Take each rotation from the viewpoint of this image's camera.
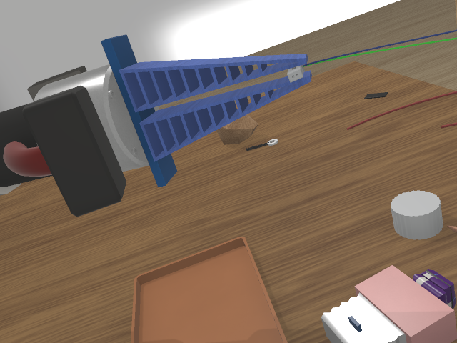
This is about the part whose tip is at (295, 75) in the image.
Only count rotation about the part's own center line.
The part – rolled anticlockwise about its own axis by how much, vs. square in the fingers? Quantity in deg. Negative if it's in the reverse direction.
8
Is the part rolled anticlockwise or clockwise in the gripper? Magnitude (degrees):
8 degrees anticlockwise
